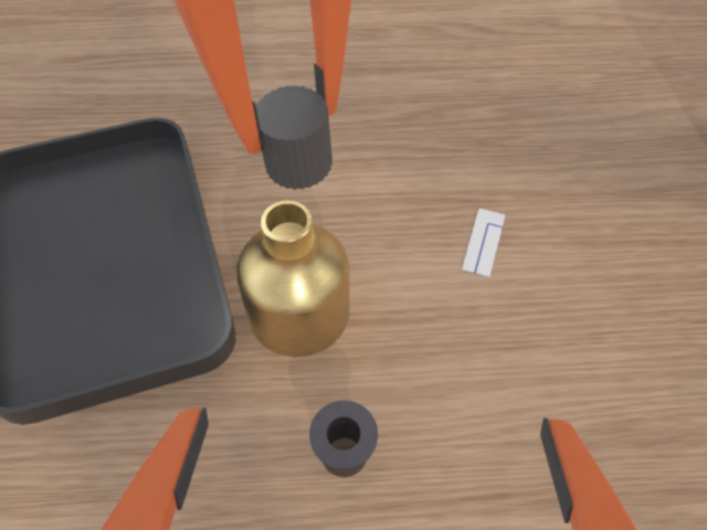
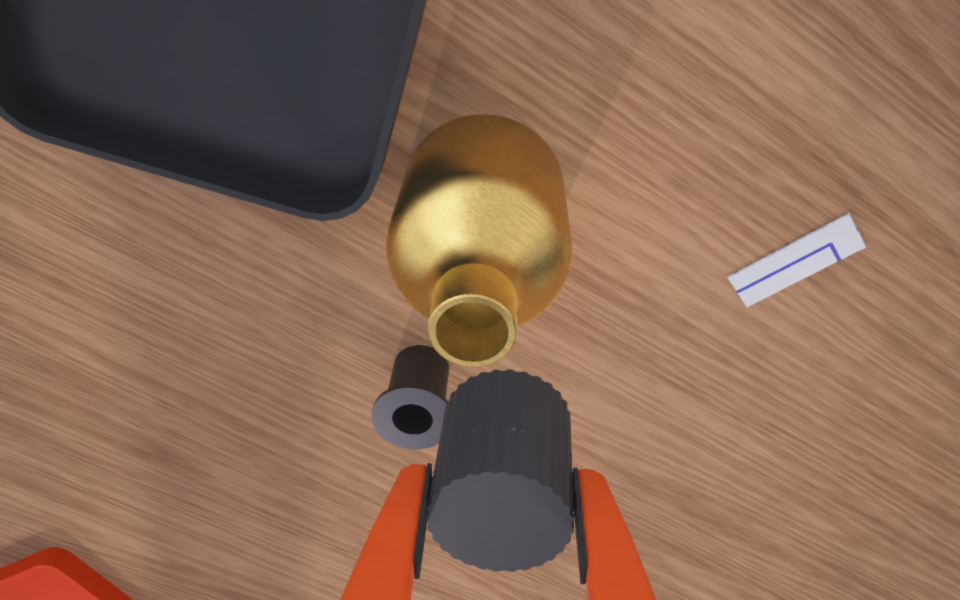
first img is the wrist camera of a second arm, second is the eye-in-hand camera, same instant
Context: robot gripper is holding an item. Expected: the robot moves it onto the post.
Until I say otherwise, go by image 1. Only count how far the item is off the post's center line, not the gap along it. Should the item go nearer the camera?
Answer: Yes

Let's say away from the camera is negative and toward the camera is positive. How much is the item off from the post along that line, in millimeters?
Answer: -4.3 mm

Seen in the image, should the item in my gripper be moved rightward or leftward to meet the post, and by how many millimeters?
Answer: Leftward, 7.7 mm

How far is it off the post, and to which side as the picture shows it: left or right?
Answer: 7.7 mm to the right

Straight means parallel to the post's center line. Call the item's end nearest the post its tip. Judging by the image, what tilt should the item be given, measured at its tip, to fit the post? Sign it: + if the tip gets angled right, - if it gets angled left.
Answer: -2°

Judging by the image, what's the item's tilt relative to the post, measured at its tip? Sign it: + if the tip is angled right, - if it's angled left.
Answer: 2°

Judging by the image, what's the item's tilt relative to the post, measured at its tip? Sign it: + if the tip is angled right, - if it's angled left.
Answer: 2°
